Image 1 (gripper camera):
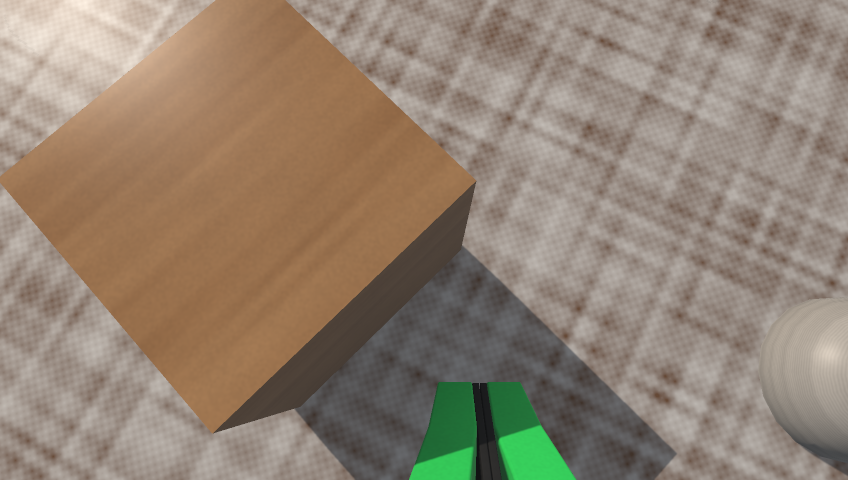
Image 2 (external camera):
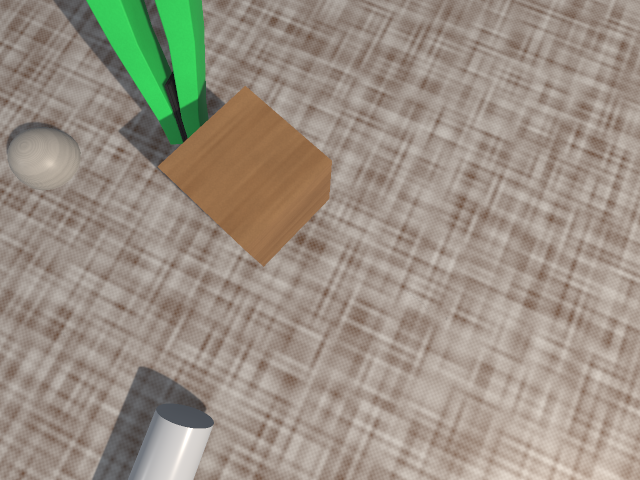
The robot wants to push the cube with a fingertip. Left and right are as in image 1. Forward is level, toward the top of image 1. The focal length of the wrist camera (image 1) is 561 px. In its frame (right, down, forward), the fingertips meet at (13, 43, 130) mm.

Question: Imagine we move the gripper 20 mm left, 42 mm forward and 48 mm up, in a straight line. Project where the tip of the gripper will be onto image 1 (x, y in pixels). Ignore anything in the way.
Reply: (370, 188)

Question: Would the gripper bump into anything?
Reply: Yes.

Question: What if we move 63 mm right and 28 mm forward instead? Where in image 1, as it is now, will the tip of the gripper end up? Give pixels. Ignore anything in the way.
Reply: (739, 305)

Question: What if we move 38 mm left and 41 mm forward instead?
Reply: (319, 253)

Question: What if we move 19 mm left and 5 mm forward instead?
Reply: (395, 402)
